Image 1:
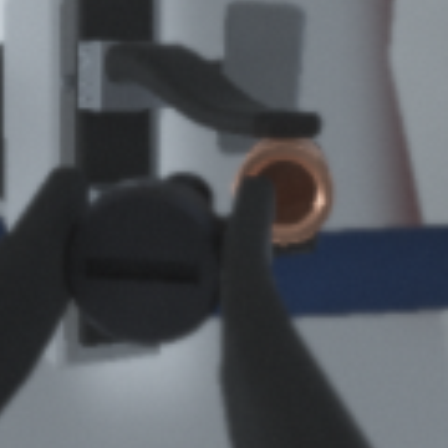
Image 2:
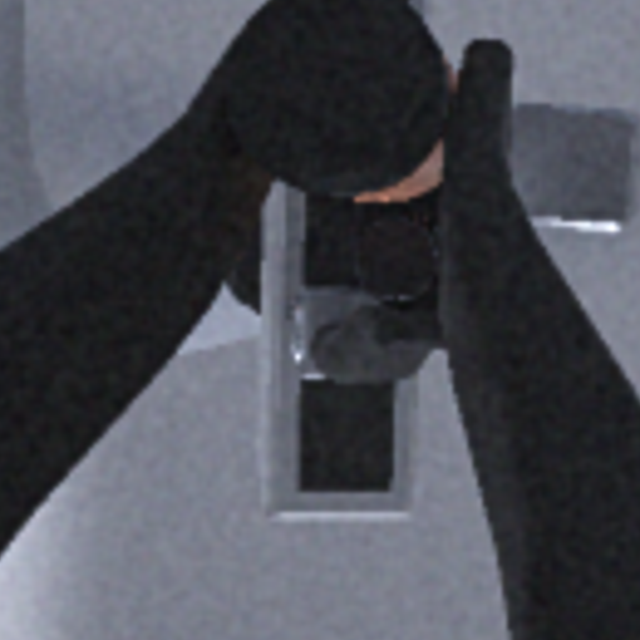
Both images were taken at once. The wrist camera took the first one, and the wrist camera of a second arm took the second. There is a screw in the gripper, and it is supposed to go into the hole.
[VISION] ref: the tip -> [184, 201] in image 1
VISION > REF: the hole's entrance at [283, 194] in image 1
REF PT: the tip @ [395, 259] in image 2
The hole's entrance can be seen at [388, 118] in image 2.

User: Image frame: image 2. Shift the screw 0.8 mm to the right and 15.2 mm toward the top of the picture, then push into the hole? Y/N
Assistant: No. Swing the screw's rear end 2 deg to the right, pivoting on its tip. Then make that move, and push it straight in.
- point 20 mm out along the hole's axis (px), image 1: [281, 214]
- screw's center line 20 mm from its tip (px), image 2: [408, 251]
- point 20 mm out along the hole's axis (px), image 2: [411, 132]
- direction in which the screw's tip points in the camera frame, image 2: [-0.05, -0.09, -0.99]
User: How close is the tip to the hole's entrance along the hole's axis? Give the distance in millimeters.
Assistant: Unclear from this far: probably 5 to 18 mm. A closer look would help.
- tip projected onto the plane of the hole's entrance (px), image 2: [380, 264]
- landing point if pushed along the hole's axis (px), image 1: [193, 191]
